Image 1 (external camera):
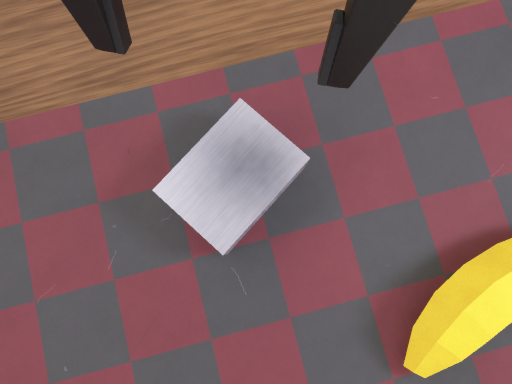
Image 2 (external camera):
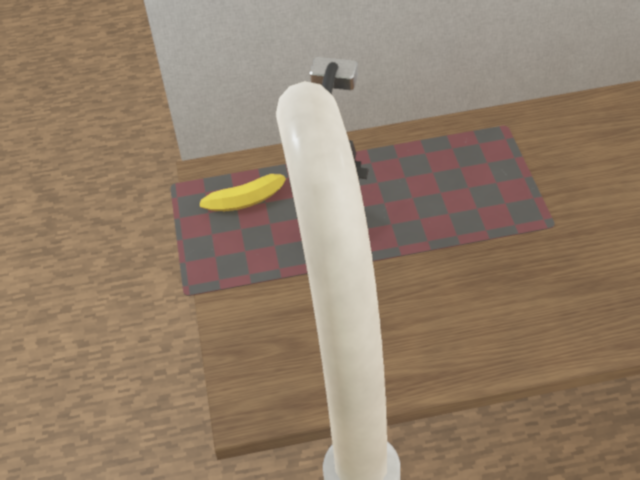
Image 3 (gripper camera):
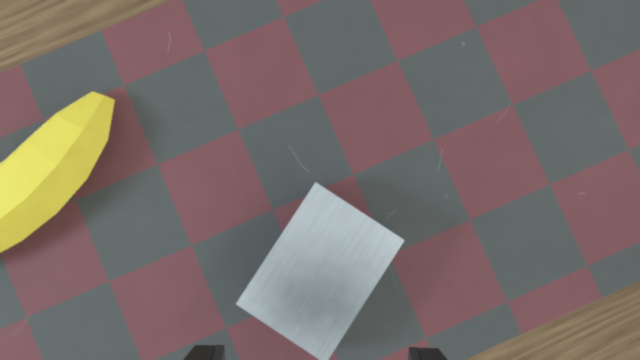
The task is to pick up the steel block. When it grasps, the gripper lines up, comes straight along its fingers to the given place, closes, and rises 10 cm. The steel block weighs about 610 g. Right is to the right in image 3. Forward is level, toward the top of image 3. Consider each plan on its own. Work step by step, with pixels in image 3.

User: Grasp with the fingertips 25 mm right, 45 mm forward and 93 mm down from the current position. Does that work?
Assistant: Open fingertips: [317, 196] and [426, 197]
Their height above the table: 18 mm
Way in: a finger hits the steel block at [316, 210].
Answer: No.

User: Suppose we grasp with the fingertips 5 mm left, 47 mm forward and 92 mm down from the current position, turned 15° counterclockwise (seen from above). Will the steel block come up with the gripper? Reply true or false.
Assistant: Open fingertips: [253, 205] and [359, 178]
Their height above the table: 19 mm
Way in: clear.
The fingers overlap it by 10 mm from their tips.
They meet a corner or a slope.
That's too steep for friction to hold.
Answer: false
